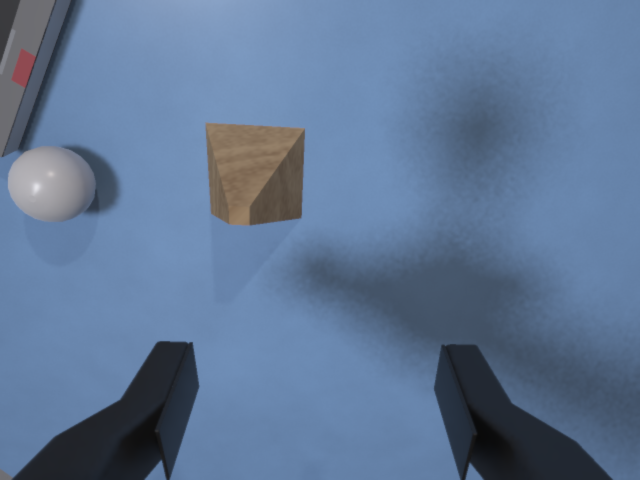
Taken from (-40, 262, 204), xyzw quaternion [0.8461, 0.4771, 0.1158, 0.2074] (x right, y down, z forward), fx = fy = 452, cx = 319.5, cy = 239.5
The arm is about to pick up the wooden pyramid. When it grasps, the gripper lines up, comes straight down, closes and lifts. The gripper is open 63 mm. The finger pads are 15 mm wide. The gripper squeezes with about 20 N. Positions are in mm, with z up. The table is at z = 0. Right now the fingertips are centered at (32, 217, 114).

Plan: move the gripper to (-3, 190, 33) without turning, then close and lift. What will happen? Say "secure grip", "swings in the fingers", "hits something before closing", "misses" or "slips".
secure grip
